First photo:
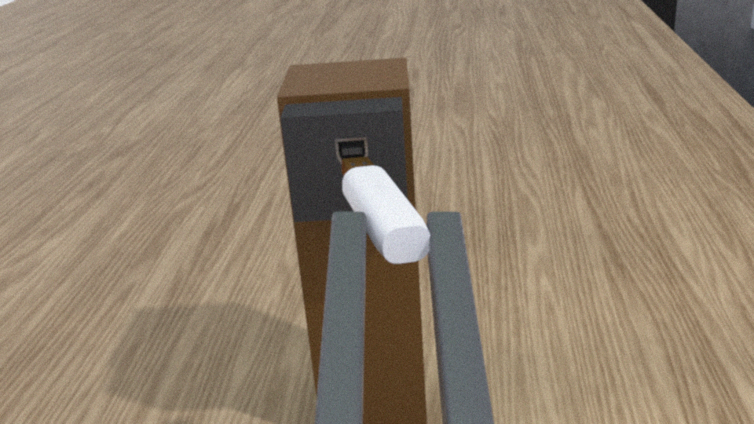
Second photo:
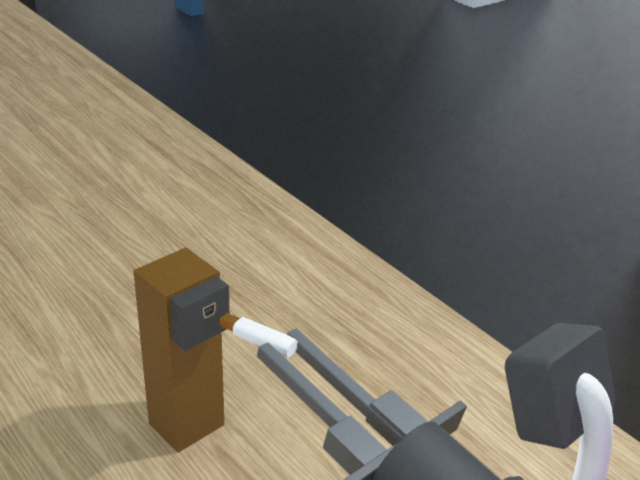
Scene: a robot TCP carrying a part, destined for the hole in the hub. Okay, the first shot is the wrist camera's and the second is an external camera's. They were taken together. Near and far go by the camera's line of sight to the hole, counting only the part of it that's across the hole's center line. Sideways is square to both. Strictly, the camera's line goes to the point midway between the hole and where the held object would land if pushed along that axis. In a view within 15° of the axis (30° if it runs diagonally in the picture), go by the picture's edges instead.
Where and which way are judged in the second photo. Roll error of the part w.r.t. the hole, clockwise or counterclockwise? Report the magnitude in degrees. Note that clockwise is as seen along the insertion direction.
4° clockwise
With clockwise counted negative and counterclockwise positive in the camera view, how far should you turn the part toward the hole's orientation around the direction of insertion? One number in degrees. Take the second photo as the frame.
+4°
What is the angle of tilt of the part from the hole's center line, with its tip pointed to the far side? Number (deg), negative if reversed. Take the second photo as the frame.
-9
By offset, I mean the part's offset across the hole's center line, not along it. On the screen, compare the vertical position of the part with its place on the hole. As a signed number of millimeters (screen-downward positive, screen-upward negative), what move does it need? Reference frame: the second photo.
+1.0 mm
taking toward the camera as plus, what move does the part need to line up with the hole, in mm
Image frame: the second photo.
+0.8 mm
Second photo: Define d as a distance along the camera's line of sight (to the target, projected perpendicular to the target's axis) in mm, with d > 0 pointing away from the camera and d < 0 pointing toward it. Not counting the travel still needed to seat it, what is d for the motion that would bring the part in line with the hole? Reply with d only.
-0.8
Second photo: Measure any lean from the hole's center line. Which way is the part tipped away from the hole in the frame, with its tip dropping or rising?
dropping
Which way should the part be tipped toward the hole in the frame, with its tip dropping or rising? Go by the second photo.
rising
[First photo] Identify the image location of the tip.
(354, 168)
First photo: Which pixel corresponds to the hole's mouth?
(352, 152)
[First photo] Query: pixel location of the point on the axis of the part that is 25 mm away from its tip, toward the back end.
(376, 200)
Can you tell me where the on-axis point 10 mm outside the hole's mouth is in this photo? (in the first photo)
(350, 164)
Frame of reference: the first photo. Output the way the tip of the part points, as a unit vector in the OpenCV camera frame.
[-0.26, -0.39, 0.88]
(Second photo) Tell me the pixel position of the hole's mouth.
(209, 310)
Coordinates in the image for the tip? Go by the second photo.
(223, 319)
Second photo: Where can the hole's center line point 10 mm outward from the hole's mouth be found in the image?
(218, 318)
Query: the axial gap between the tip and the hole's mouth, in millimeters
13.6
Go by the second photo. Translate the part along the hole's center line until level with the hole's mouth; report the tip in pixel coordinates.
(210, 310)
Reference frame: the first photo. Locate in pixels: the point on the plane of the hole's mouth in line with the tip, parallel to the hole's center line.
(356, 152)
